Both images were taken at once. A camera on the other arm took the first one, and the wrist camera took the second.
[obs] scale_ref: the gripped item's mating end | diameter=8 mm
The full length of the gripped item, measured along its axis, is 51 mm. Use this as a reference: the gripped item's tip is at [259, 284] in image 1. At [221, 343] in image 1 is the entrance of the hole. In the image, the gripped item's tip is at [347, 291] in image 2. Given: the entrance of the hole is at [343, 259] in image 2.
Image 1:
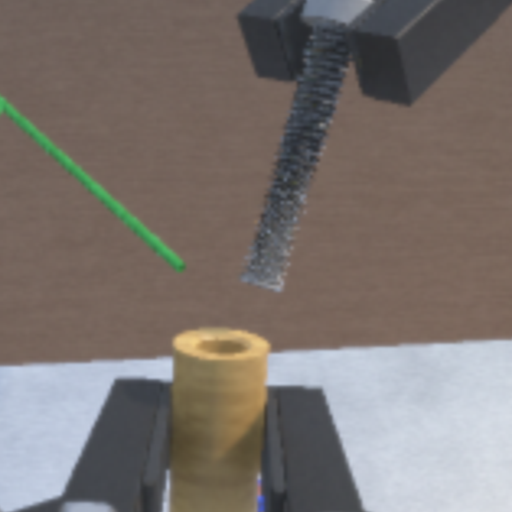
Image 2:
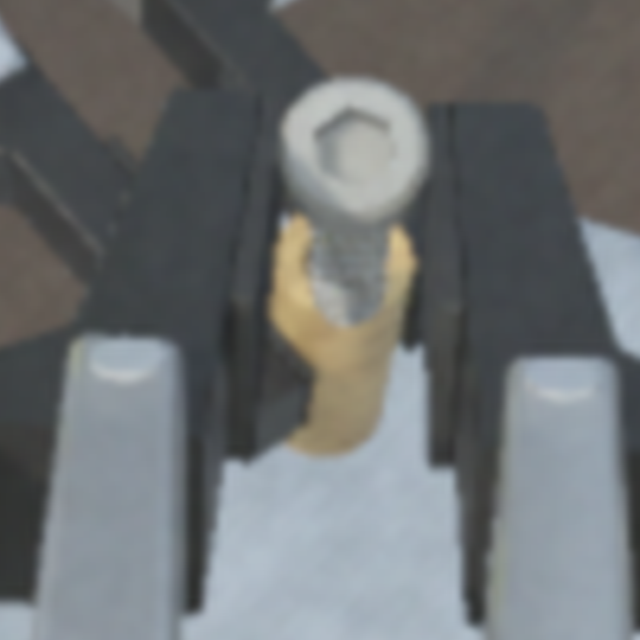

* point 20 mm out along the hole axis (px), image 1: [227, 222]
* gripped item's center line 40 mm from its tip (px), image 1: [328, 55]
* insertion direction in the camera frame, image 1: [-0.06, 0.95, 0.30]
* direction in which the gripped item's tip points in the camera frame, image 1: [-0.29, 0.95, 0.10]
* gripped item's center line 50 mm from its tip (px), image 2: [354, 148]
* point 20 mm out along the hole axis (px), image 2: [358, 159]
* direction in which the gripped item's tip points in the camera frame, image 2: [-0.04, 0.37, 0.93]
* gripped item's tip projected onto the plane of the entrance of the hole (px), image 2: [342, 329]
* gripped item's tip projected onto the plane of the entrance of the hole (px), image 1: [256, 332]
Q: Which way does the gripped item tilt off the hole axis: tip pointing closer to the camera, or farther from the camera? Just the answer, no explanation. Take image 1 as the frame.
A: closer
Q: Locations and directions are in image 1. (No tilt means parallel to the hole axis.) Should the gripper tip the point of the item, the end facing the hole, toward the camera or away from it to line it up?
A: Away from it
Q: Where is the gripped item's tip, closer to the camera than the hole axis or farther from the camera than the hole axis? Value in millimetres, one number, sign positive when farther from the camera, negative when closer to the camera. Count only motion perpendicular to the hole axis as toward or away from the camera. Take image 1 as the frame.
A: 7.0
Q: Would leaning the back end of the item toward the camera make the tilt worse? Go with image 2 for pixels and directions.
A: Yes
